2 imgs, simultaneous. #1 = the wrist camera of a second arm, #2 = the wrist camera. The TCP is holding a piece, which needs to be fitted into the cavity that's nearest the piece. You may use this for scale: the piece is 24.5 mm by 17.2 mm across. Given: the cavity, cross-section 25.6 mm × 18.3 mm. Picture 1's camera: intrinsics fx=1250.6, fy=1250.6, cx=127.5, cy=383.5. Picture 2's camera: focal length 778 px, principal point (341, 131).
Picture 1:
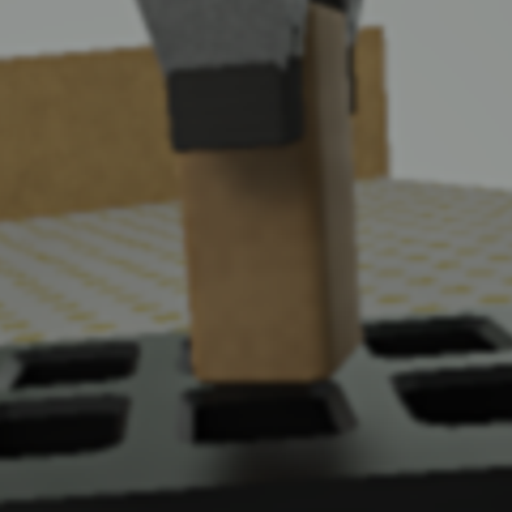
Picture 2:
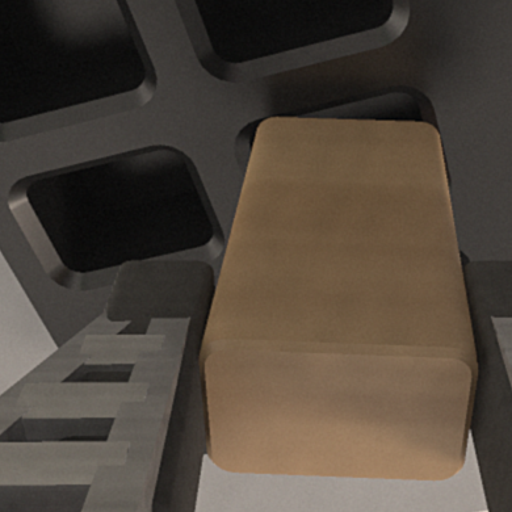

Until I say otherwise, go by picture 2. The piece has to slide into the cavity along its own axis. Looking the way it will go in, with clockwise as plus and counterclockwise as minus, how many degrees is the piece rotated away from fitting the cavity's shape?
+16.4°
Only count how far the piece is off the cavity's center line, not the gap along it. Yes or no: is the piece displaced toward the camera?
Yes
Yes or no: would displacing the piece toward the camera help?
No
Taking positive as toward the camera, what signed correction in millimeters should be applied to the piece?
-3.0 mm
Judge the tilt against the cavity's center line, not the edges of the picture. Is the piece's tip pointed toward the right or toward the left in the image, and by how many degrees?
Toward the right, 2.0°
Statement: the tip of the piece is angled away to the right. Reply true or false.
true
